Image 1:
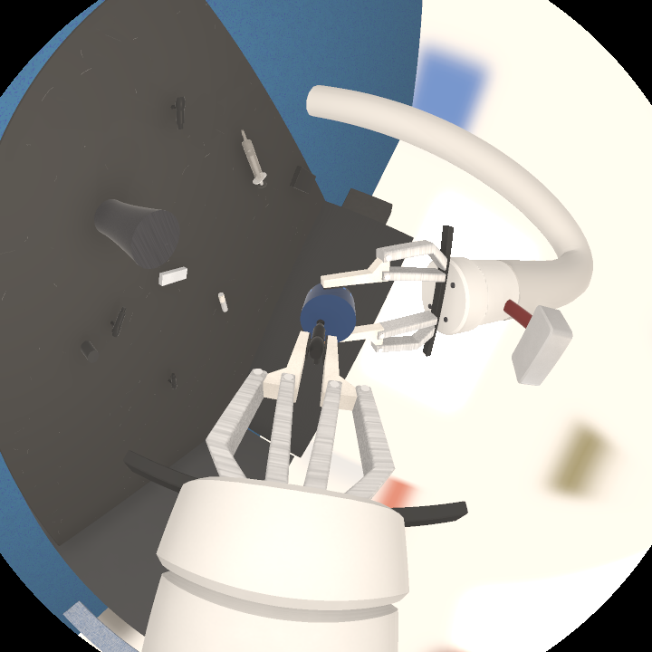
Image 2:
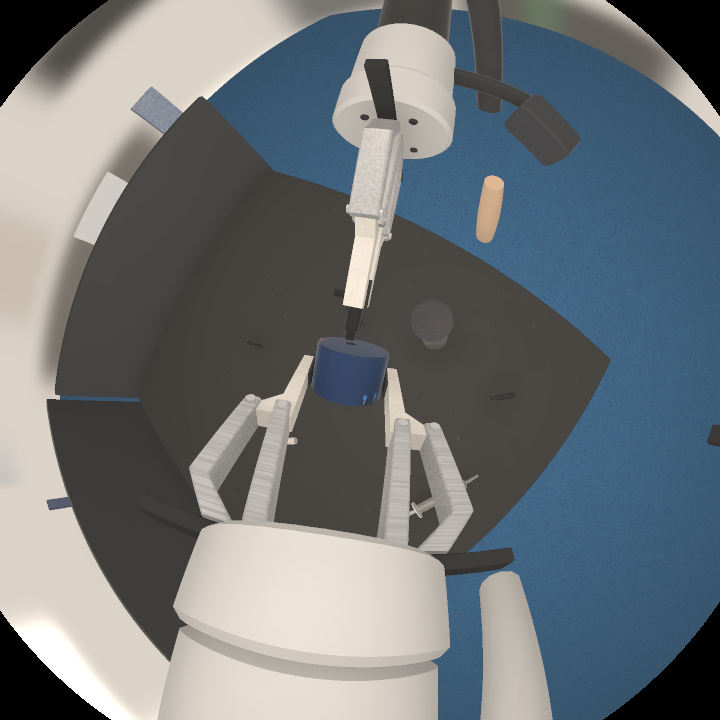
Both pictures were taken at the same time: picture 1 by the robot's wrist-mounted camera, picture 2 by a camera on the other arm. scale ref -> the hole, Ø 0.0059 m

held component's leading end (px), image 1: x=320, y=326
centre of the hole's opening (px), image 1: x=320, y=323
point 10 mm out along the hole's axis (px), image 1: x=319, y=330
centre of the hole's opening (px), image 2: x=350, y=343
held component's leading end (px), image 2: x=349, y=339
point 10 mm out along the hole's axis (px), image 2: x=354, y=326
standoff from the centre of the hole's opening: 2.3 mm
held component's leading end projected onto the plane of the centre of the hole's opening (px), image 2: x=348, y=343
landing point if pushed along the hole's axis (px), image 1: x=320, y=324
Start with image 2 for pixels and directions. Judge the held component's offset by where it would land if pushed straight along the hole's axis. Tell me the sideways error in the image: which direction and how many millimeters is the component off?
Left, 1.2 mm
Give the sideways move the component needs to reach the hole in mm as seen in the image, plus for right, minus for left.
+1.2 mm
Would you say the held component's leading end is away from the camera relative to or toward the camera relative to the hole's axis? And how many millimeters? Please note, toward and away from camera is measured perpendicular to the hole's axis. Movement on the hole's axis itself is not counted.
away, 0.3 mm
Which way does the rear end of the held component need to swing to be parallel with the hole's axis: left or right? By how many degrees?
0°
